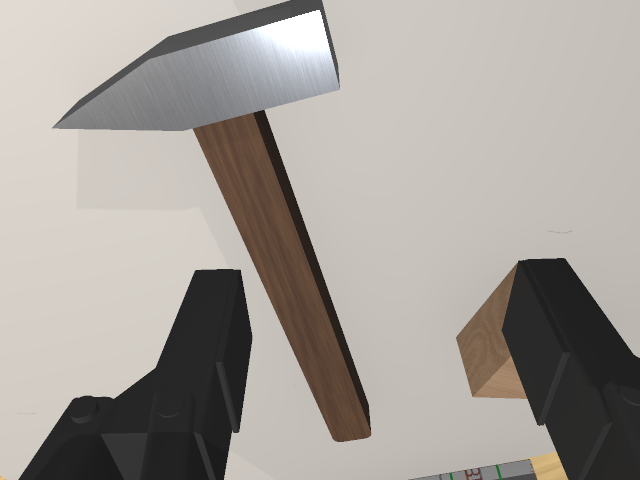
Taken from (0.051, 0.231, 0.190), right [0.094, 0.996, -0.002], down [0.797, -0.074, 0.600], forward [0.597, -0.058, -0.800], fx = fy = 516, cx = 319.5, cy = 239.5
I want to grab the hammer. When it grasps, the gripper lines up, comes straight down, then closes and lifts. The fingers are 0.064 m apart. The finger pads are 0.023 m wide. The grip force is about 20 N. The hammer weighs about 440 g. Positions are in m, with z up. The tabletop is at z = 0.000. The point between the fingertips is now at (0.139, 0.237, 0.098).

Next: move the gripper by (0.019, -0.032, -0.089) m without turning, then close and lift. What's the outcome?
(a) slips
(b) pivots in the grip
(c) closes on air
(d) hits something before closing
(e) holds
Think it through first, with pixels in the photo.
Open fingertips: (203, 191) and (360, 185)
Their height above the table: 0.009 m
Way in: clear.
The fingers overlap it by 0.010 m from their tips.
Width at the pads: 0.031 m
Once gripped, the pads press on it head-on.
Weight: about 440 g
Center of mass: (232, 108), 0.036 m horizontally from the middle of where it's gripped
The pads can hold that.
Answer: e
